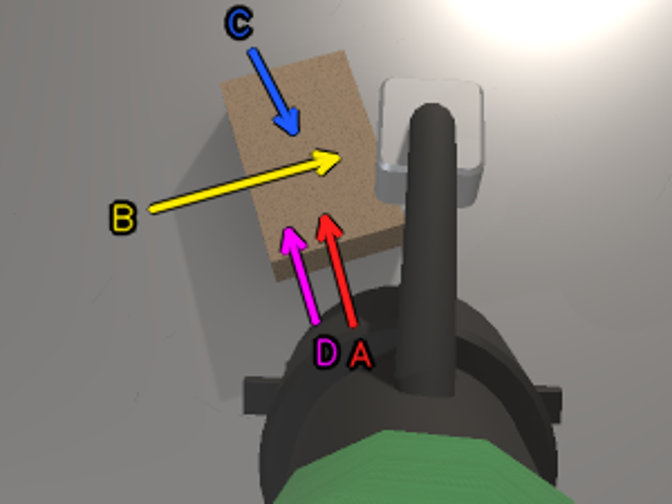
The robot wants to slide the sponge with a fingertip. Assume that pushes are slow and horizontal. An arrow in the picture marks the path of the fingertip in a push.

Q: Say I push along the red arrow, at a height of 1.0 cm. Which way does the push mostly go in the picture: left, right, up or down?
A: up

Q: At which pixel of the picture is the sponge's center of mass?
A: (310, 163)

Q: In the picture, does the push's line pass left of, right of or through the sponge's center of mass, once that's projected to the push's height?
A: Through it

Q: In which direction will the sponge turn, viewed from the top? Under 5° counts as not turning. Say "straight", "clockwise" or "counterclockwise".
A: straight
